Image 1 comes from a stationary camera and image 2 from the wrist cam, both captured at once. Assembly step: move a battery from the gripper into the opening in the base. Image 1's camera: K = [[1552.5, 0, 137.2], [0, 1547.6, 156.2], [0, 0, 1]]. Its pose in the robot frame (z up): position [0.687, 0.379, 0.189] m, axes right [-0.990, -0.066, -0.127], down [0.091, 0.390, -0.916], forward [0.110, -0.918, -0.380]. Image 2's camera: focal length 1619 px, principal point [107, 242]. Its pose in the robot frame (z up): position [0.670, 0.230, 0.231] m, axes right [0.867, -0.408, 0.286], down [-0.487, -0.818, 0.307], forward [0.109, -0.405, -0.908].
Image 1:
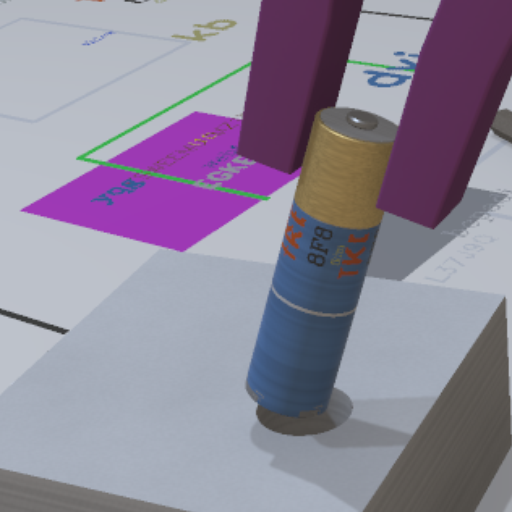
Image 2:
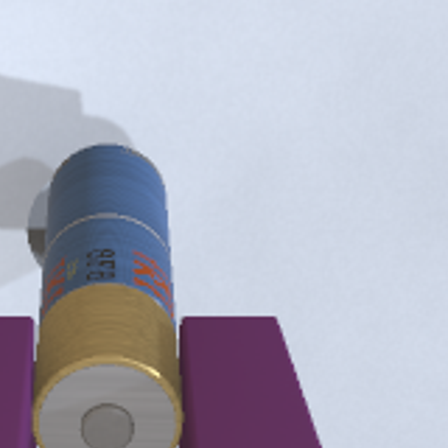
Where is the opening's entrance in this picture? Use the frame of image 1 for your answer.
[304, 408]
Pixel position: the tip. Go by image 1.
[286, 395]
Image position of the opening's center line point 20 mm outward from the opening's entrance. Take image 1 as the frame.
[293, 306]
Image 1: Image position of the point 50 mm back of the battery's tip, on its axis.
[361, 124]
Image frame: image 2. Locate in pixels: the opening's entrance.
[91, 225]
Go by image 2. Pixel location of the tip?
[107, 196]
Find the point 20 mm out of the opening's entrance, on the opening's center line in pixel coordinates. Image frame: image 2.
[139, 277]
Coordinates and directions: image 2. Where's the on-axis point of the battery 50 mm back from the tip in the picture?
[107, 424]
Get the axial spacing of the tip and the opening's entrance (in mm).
5.9 mm
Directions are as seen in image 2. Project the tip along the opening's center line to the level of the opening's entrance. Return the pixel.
[93, 183]
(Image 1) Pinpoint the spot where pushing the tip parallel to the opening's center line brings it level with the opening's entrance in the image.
[289, 425]
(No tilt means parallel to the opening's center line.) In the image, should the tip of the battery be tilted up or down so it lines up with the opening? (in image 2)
down
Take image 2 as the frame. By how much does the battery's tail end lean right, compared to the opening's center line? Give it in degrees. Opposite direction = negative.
-16
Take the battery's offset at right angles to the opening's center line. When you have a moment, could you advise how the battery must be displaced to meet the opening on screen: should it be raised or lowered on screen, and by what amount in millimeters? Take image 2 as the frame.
Lowered, 5.4 mm
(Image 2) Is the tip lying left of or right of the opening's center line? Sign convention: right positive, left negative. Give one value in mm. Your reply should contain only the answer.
+0.4
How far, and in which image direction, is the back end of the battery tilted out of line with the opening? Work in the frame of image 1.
18° to the right
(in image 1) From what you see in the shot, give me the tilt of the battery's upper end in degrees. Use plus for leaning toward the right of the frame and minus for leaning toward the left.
18°
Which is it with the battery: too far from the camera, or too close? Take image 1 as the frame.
Too close to the camera, 4.7 mm.
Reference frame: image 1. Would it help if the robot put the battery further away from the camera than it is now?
Yes
